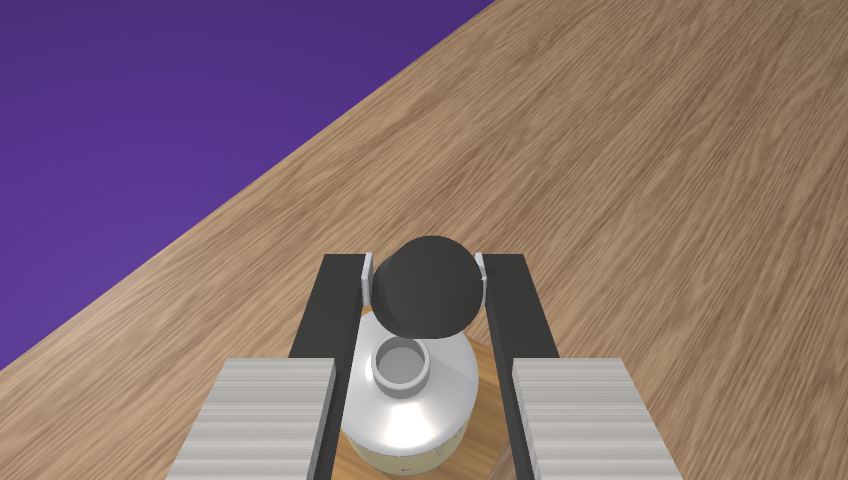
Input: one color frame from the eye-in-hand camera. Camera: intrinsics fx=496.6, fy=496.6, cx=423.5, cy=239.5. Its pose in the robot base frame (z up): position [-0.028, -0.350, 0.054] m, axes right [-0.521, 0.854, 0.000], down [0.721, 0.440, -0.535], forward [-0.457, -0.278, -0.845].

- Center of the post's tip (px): (400, 359)
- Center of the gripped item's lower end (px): (413, 294)
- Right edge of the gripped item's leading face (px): (454, 291)
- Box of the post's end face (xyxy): [371, 332, 428, 388]
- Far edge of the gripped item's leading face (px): (413, 250)
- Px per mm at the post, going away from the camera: 2.5
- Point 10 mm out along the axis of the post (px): (399, 350)
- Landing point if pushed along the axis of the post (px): (415, 340)
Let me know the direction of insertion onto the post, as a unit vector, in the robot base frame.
[0.00, 0.00, -1.00]
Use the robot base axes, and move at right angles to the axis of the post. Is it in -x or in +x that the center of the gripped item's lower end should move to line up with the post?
+x
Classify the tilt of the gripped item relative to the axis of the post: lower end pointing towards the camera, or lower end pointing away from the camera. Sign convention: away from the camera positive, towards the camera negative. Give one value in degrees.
22
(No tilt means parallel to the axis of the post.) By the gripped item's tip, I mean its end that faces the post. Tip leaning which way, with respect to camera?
Away from the camera.
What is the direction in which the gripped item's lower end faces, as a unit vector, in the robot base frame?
[-0.15, -0.41, -0.90]
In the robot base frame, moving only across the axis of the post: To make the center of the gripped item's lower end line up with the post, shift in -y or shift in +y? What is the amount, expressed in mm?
-y, 1 mm
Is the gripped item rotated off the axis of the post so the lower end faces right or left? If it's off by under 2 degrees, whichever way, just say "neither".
Left
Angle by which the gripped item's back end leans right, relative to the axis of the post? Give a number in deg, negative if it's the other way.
14
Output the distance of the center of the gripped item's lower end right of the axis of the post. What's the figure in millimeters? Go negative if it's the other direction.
6
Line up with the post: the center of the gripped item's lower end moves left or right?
Left
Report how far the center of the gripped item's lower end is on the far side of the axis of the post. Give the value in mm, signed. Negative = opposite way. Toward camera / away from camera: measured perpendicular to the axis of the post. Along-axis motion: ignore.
7
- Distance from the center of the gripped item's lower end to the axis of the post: 9 mm
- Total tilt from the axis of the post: 26 degrees
